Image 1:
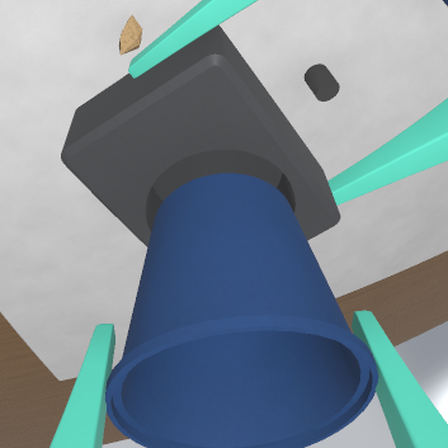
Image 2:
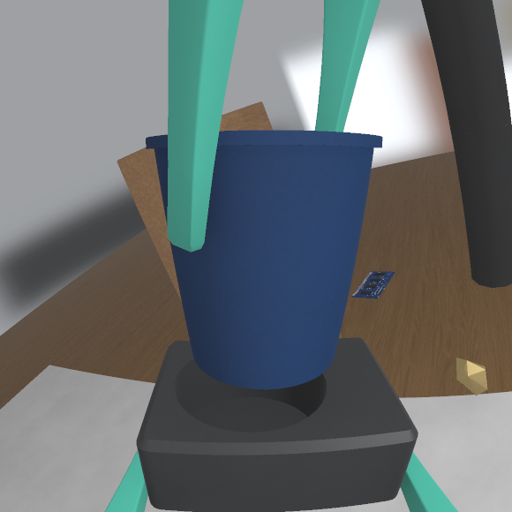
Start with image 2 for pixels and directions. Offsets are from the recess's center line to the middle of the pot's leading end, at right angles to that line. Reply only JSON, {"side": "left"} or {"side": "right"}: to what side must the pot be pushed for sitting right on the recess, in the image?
{"side": "left"}
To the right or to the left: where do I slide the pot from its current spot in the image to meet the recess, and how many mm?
To the left, 2.9 mm
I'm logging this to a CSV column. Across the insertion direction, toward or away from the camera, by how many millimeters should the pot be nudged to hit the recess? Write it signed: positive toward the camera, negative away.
-1.8
